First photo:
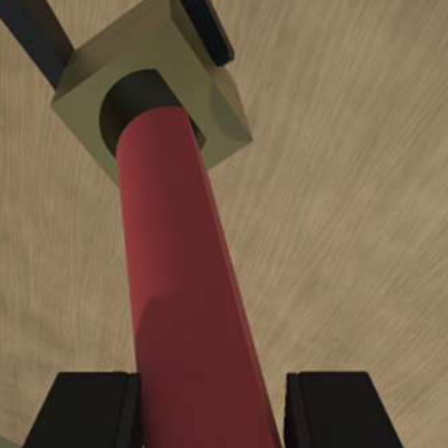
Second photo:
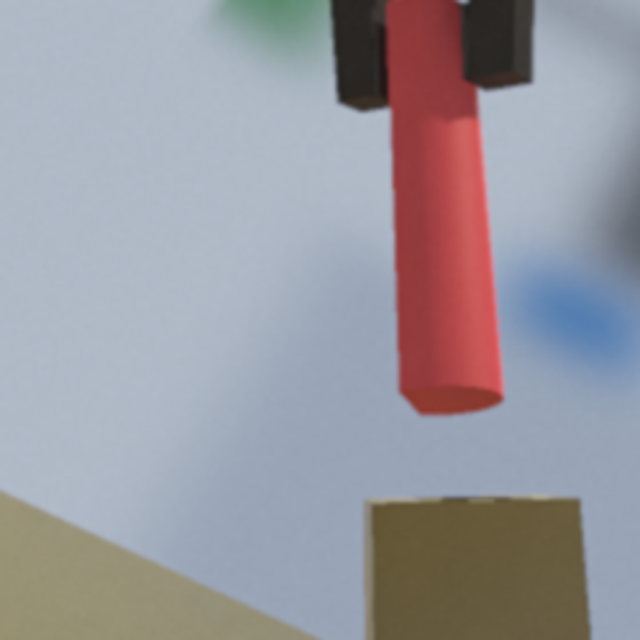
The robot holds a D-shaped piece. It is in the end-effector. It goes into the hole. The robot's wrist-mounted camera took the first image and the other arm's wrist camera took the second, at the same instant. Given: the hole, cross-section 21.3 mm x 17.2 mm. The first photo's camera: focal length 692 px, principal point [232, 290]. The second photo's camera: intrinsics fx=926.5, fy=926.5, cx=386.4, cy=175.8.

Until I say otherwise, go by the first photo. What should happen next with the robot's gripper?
Swing the D-shaped piece's tail end 5° left and 8° closer to the camera, pivoting on its tip. Twist it 17° counterclockwise, as seen from its tail end. Shift the D-shaped piece 2.7 mm left. Then slide it straight in.

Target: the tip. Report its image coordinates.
[169, 154]

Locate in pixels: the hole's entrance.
[154, 124]

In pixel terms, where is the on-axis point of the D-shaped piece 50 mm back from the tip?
[211, 359]

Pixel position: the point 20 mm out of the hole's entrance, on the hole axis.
[153, 164]

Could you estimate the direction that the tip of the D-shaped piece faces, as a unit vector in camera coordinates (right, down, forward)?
[-0.17, -0.65, 0.74]

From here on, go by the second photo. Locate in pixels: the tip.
[443, 401]

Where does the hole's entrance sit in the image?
[461, 498]

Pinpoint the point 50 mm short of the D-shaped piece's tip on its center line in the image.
[428, 123]

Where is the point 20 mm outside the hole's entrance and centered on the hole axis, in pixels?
[455, 360]

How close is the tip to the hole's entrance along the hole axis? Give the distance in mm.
14.1 mm

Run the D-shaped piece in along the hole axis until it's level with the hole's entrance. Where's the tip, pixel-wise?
[447, 498]

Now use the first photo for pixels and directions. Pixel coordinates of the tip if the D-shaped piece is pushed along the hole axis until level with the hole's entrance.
[168, 126]
